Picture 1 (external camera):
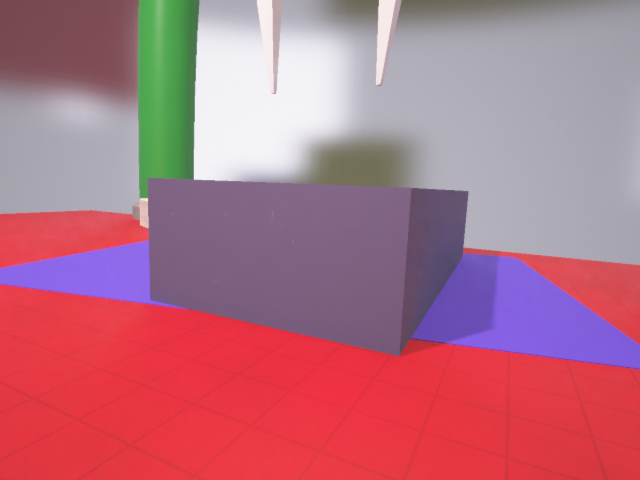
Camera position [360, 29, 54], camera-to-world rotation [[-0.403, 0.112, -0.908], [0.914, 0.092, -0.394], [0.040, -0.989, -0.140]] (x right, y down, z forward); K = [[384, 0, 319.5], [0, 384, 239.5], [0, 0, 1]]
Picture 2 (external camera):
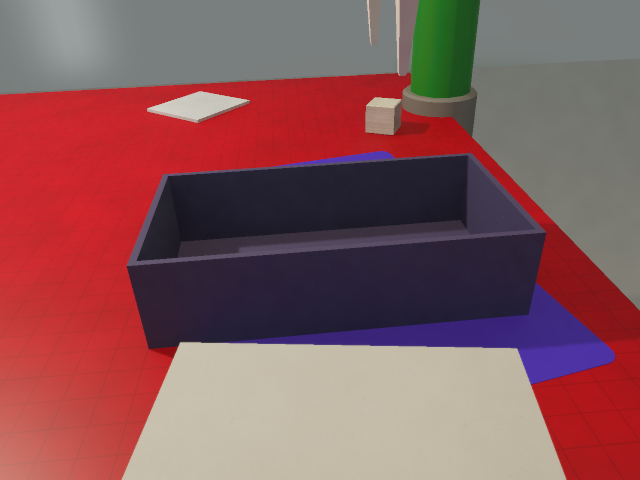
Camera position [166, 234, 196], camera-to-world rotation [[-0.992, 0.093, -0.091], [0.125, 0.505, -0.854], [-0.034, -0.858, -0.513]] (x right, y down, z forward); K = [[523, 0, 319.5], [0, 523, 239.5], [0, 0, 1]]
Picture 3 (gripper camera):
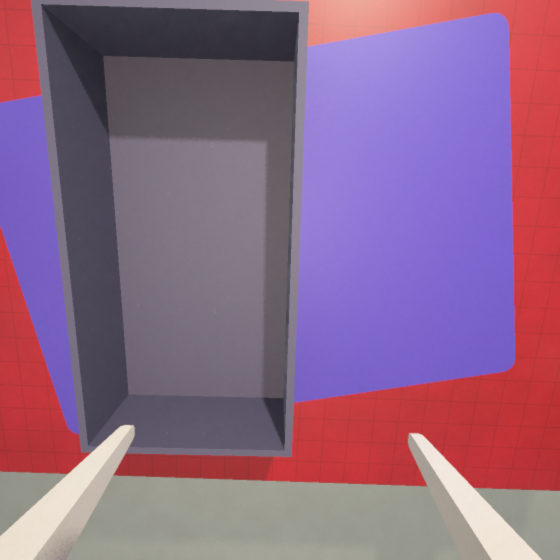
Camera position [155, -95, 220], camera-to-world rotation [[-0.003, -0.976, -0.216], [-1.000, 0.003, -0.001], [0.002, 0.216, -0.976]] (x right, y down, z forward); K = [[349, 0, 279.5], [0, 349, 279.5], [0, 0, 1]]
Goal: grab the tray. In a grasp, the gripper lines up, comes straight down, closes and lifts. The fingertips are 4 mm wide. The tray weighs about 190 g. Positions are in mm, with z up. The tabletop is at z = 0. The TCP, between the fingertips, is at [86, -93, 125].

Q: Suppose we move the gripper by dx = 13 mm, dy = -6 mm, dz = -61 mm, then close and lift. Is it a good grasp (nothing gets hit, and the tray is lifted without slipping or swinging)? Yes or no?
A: No
